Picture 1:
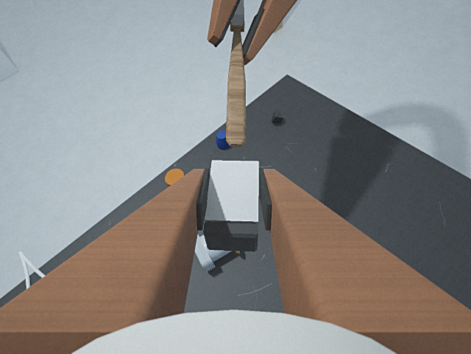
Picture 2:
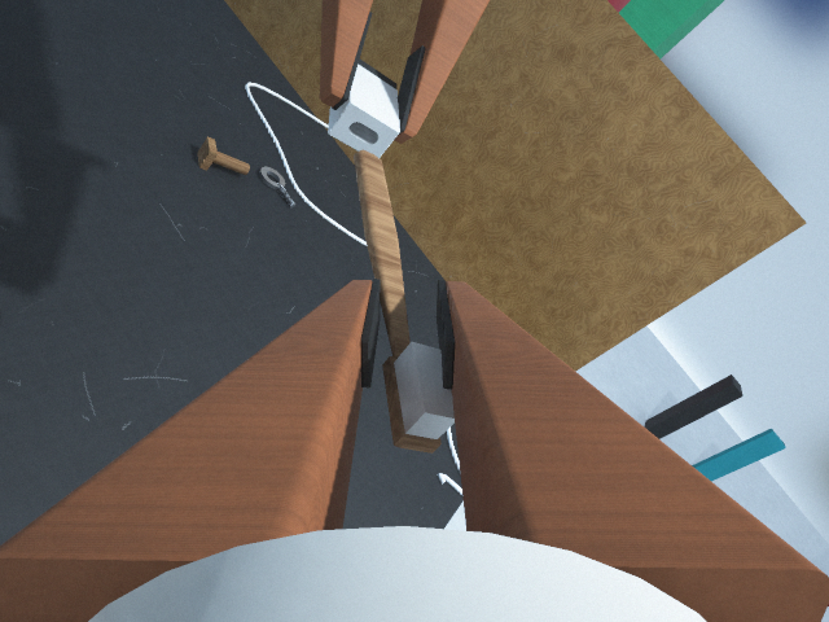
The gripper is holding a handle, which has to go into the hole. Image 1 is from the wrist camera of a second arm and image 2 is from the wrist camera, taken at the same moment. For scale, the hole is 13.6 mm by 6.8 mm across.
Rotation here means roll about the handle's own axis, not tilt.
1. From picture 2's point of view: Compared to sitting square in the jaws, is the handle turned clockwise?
yes
